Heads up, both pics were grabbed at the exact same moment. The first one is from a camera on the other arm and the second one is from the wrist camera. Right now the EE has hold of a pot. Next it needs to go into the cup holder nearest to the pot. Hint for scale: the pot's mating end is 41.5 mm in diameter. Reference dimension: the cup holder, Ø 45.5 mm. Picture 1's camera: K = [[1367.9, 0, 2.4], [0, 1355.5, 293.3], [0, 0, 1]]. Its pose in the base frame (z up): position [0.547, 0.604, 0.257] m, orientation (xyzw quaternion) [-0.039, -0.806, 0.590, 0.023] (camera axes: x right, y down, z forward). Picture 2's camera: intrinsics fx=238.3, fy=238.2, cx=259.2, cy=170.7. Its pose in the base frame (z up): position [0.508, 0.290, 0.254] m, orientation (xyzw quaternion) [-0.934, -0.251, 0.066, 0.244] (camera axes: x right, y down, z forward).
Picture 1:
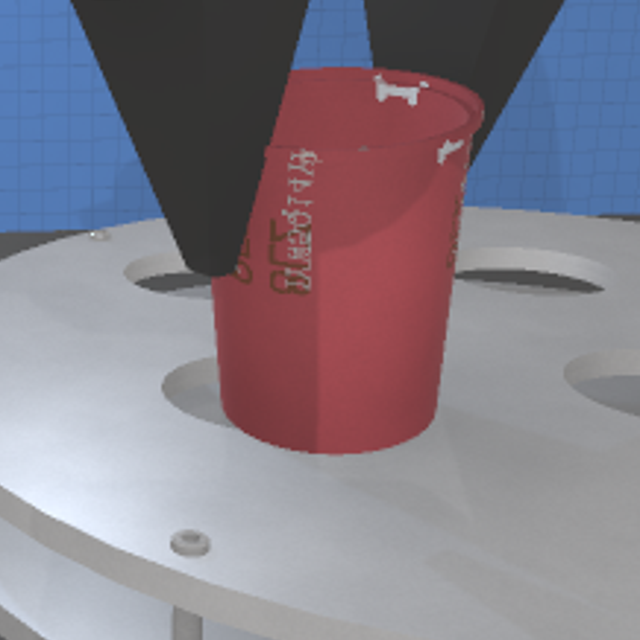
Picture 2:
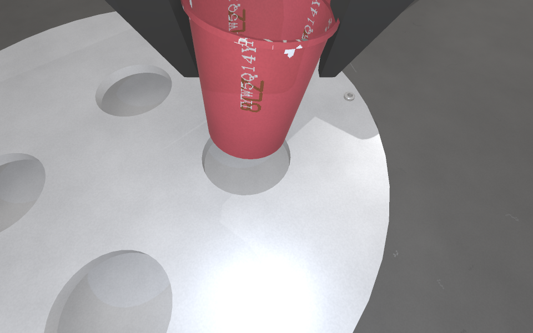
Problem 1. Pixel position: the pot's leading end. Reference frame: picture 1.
(326, 400)
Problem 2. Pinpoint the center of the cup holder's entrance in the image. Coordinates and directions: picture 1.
(271, 390)
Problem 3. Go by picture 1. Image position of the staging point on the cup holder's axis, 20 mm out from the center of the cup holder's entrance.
(276, 299)
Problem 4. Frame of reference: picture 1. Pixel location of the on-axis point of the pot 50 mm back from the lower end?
(331, 163)
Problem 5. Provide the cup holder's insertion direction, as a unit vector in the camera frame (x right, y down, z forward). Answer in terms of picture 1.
[0.01, 0.95, 0.30]
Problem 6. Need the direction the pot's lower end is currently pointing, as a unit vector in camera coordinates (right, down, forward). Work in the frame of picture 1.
[0.08, 0.91, 0.41]
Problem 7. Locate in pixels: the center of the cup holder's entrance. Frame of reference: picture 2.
(246, 154)
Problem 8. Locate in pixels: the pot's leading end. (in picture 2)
(247, 127)
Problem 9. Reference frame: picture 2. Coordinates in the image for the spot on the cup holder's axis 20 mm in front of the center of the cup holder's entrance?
(244, 129)
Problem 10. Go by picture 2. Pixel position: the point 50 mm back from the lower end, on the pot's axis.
(259, 32)
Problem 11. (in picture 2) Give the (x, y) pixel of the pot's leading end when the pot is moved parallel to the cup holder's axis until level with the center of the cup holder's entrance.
(248, 131)
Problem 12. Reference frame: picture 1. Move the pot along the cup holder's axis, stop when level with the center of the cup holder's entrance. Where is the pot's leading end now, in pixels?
(325, 414)
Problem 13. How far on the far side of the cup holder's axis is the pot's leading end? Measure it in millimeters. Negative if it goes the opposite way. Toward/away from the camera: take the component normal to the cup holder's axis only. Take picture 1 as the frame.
-11
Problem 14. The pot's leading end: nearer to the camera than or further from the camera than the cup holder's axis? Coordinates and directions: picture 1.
nearer
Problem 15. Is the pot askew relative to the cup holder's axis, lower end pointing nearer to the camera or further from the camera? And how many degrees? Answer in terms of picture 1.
further, 7 deg
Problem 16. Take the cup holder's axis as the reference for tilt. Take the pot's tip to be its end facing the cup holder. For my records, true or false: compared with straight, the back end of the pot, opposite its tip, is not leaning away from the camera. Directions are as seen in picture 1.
True
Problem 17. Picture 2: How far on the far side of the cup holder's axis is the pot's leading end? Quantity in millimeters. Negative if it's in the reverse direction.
15
